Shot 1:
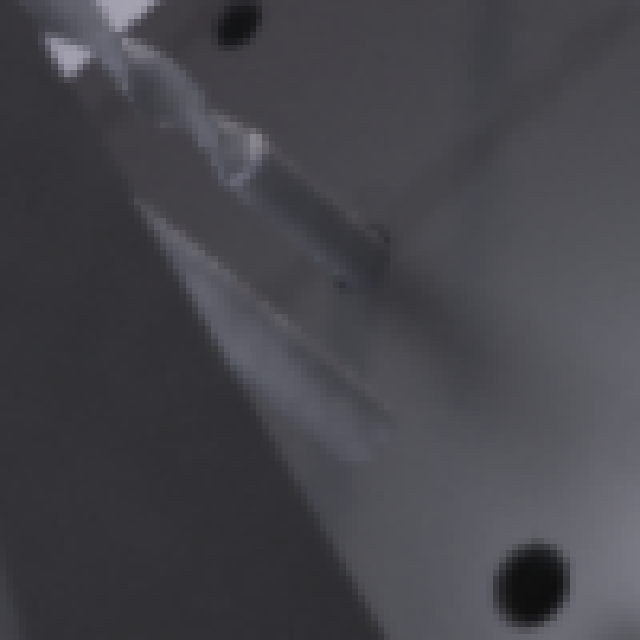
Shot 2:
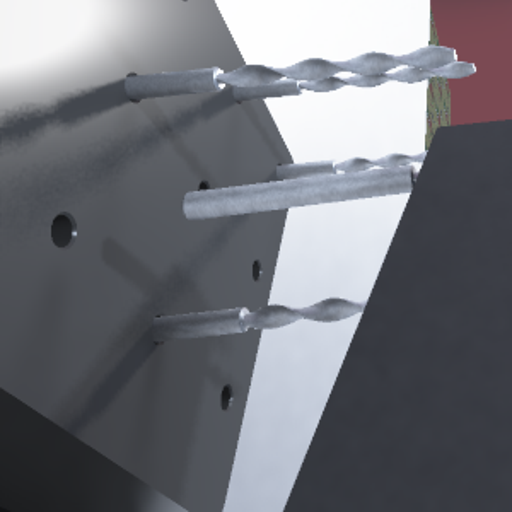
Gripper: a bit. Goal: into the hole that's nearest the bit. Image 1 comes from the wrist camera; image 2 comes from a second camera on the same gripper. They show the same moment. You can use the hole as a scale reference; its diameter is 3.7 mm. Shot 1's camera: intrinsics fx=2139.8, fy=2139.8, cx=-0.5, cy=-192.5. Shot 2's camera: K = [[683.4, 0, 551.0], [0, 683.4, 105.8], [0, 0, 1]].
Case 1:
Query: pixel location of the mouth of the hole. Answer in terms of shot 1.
[531, 585]
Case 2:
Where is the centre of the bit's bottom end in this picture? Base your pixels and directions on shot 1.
[368, 432]
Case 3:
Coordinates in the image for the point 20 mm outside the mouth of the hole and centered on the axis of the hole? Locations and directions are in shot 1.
[283, 398]
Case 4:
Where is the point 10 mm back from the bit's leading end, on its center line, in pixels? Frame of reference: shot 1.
[234, 326]
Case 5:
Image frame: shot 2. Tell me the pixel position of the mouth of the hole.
[64, 230]
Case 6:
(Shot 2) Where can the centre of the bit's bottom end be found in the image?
[187, 206]
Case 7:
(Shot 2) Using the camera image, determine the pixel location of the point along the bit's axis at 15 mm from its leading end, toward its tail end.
[319, 190]
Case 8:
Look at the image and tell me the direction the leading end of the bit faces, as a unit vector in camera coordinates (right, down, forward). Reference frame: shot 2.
[-0.99, 0.12, -0.05]
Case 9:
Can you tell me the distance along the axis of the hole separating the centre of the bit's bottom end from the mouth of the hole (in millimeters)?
12.9 mm
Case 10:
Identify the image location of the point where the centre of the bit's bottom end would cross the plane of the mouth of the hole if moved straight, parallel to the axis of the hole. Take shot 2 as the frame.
[72, 219]
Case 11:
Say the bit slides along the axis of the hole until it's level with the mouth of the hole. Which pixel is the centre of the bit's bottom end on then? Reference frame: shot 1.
[520, 549]
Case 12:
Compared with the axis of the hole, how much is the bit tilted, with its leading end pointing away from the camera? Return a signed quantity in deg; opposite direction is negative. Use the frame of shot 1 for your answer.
-1
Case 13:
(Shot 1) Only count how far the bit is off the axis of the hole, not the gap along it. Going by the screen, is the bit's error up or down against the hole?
The error is up on the screen.
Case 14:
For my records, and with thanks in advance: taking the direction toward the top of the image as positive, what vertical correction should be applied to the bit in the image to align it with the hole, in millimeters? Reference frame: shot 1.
-1.0 mm
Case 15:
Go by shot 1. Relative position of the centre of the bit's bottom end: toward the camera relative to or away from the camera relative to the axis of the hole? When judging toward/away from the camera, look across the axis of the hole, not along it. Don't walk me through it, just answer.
away
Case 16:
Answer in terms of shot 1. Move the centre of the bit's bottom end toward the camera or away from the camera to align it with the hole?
toward
